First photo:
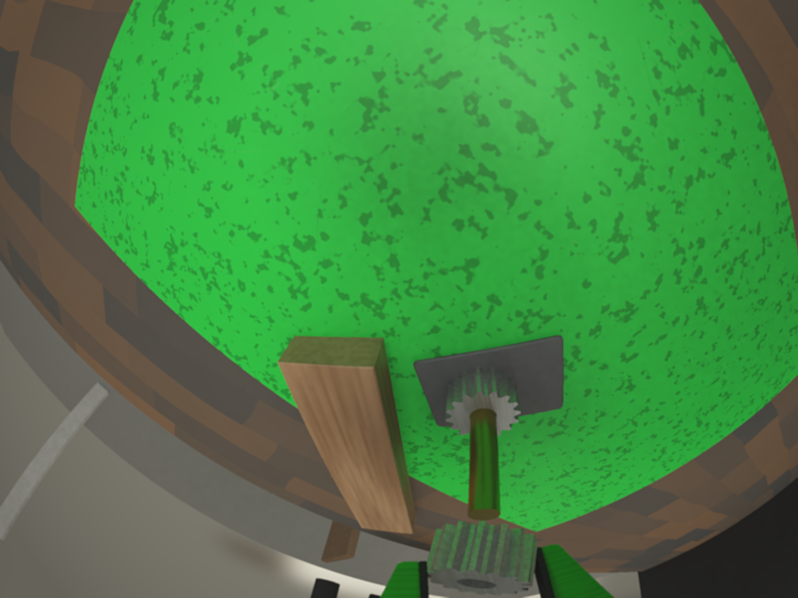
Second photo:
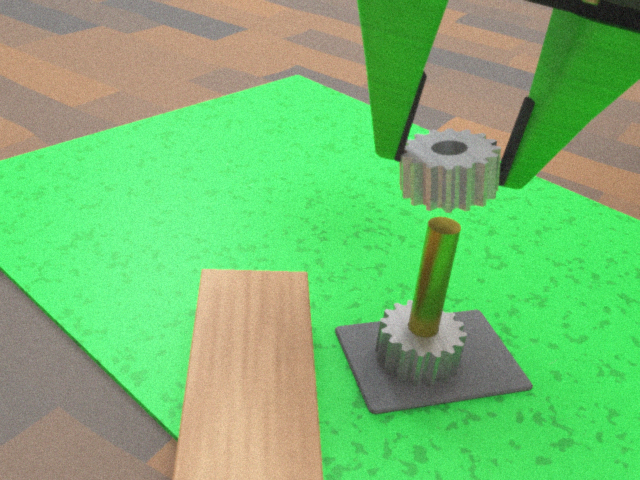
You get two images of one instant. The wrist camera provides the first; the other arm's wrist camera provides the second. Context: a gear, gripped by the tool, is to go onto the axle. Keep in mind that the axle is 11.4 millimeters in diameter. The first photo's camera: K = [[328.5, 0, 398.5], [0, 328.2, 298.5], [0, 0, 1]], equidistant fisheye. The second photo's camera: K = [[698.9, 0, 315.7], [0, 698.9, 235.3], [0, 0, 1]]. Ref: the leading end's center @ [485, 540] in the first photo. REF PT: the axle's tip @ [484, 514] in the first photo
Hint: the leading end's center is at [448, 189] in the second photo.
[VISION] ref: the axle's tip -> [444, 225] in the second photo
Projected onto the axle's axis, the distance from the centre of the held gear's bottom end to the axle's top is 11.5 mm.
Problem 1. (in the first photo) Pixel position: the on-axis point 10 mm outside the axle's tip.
[483, 540]
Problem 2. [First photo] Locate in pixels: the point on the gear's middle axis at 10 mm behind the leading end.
[480, 568]
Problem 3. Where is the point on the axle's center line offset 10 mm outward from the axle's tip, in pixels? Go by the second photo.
[449, 200]
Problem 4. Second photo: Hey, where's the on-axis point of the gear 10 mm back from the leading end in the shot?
[449, 162]
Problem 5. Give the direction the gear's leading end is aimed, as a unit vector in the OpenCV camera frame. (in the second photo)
[0.08, 0.85, 0.51]
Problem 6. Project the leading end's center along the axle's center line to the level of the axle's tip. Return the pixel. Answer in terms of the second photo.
[442, 218]
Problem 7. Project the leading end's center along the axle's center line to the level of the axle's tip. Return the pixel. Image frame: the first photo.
[486, 509]
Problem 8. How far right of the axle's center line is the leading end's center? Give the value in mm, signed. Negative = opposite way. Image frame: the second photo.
-1.1
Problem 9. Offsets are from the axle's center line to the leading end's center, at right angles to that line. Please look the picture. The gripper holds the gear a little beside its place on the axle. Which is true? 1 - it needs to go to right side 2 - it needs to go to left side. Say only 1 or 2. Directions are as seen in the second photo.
1
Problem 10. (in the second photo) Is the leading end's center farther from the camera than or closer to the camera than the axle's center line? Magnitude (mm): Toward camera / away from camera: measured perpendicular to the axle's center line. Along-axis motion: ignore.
4.6 mm farther
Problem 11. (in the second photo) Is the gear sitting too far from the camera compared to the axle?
Yes
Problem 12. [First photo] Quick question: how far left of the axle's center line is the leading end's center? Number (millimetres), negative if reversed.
-0.8
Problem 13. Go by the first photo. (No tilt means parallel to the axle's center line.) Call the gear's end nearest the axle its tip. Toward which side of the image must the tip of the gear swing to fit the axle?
Left
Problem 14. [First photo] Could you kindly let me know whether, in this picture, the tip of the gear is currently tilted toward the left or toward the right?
The tip is tilted toward the right.
